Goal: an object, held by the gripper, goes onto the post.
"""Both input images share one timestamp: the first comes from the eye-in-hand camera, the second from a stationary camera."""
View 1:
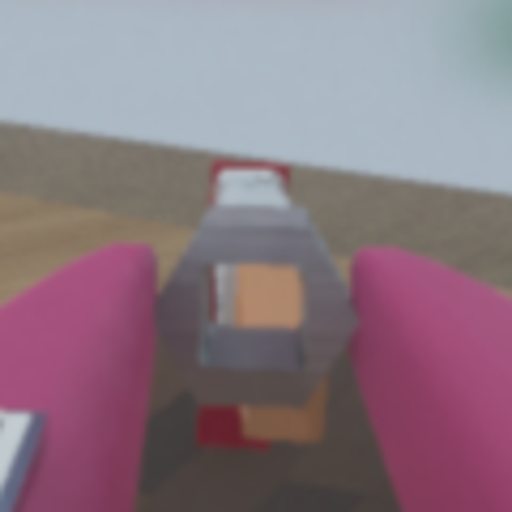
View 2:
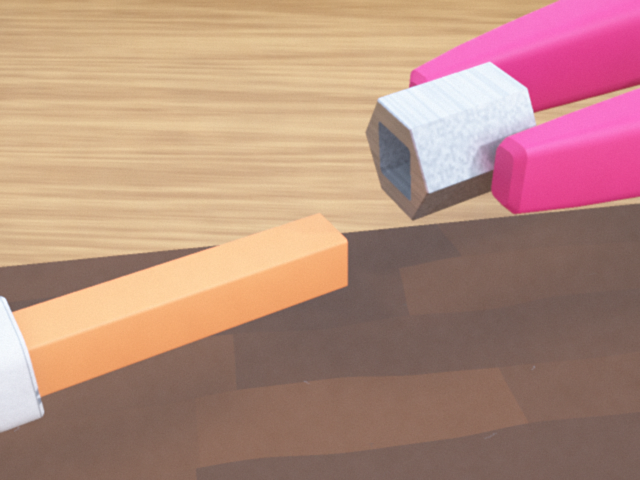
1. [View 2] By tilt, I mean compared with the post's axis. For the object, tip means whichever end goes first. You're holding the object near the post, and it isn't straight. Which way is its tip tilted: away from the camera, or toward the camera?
away

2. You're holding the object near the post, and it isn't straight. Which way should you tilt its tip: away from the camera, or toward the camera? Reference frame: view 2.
toward

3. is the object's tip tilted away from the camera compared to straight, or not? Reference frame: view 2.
yes

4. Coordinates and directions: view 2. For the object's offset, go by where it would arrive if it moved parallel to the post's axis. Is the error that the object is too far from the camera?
No

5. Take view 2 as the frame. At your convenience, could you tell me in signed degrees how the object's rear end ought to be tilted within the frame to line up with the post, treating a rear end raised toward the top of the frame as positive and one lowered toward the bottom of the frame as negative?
-1.8°

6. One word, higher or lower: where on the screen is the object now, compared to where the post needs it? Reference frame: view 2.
higher

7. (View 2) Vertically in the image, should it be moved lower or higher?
Lower
